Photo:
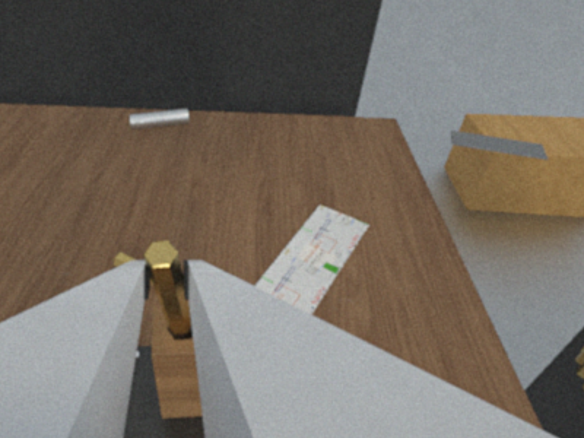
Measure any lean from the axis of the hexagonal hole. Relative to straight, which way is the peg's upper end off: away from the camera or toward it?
Its upper end is off toward the camera.

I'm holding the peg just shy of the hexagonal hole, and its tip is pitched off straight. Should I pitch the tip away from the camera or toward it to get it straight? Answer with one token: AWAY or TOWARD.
TOWARD

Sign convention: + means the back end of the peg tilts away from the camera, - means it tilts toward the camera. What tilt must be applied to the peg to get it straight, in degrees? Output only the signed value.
+9.1

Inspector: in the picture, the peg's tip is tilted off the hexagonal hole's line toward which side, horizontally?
Right

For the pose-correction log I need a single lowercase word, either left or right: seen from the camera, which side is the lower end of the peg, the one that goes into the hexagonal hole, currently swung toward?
right
